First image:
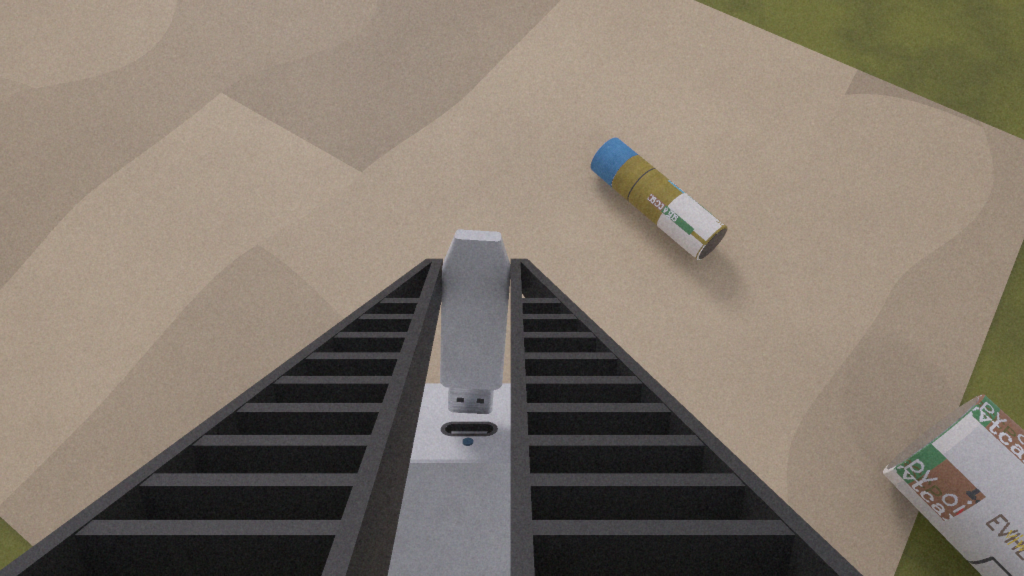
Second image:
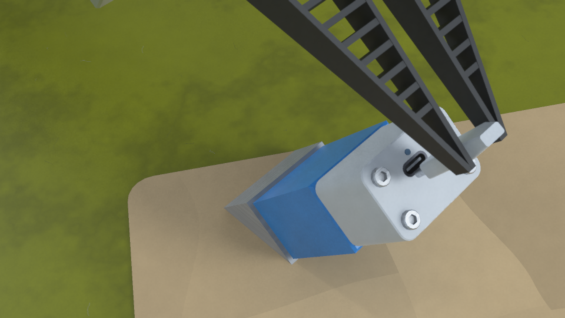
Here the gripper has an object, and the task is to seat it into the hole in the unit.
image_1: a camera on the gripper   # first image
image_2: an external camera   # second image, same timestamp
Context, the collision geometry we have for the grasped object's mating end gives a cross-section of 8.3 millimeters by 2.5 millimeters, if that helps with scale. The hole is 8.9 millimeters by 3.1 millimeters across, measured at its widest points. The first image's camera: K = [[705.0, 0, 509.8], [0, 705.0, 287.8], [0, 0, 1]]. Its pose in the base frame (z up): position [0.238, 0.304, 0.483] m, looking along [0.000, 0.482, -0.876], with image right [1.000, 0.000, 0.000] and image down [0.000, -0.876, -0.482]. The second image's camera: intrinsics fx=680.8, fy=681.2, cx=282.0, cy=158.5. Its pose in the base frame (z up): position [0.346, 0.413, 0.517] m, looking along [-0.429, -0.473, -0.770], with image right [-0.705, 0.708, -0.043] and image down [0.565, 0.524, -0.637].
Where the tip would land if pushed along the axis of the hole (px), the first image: x=470, y=422
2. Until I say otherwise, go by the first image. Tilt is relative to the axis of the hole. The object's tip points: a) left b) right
a
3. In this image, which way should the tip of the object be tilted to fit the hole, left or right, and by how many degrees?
Right, 3 degrees
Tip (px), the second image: x=424, y=168
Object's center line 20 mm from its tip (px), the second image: x=458, y=150
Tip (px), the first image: x=470, y=409
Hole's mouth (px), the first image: x=469, y=428
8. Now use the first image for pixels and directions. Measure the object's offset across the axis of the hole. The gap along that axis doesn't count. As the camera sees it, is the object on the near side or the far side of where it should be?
the far side
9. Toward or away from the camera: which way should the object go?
Toward the camera
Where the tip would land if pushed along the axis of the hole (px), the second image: x=419, y=169
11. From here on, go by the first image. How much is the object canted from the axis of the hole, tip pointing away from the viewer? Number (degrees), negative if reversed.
9
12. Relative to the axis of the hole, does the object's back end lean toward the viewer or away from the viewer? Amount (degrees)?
9° toward
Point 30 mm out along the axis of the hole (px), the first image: x=465, y=278
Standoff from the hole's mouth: 0.3 cm
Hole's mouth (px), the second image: x=415, y=163
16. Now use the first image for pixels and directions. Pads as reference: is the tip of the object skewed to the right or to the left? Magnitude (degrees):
4° left
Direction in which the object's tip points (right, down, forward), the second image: [-0.27, 0.25, 0.93]
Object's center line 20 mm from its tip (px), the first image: x=474, y=320
